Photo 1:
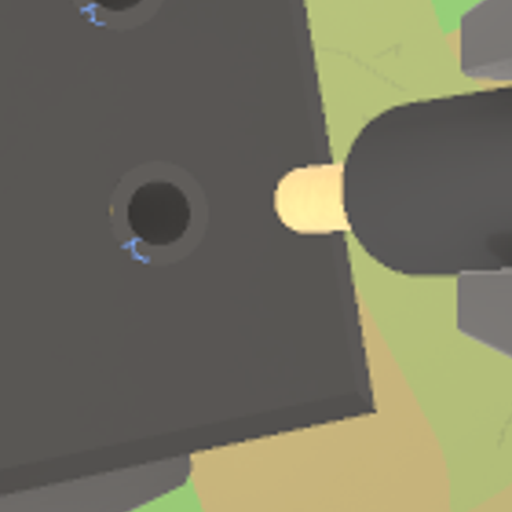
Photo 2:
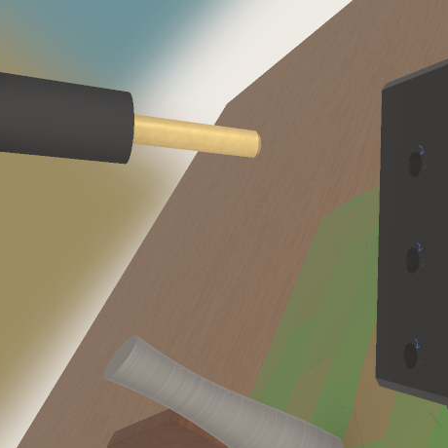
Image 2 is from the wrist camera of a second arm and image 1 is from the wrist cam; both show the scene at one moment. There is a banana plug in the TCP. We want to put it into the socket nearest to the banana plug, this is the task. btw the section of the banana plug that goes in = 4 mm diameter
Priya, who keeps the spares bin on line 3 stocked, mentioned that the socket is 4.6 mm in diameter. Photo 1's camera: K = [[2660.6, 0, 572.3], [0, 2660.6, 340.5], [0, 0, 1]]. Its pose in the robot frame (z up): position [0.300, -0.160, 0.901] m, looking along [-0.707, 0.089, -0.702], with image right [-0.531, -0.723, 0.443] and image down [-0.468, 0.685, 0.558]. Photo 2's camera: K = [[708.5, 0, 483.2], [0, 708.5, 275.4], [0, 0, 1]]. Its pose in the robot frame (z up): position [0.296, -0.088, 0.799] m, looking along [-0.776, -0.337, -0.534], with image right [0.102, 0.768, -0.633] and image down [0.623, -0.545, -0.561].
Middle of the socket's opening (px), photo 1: (158, 213)
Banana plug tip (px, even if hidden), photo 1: (302, 200)
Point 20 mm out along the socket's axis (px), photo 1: (259, 204)
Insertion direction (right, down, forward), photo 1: [-0.46, -0.01, 0.89]
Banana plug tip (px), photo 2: (257, 144)
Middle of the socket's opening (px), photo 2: (414, 164)
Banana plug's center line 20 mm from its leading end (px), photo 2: (110, 126)
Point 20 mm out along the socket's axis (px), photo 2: (306, 150)
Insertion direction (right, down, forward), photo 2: [0.80, 0.02, 0.60]
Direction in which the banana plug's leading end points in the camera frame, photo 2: [0.80, 0.01, 0.60]
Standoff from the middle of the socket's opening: 2.78 cm
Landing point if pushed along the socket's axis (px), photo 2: (415, 164)
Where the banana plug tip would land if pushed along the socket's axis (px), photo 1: (157, 213)
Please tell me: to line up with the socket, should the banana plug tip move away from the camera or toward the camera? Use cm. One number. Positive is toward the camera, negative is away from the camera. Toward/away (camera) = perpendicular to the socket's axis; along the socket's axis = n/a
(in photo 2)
-0.01
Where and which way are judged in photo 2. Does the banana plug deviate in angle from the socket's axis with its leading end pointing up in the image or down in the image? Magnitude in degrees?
0°
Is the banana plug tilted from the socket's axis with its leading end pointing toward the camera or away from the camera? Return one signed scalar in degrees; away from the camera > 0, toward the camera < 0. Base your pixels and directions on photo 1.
0
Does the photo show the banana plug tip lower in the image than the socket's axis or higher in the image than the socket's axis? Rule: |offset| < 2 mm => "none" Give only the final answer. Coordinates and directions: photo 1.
none
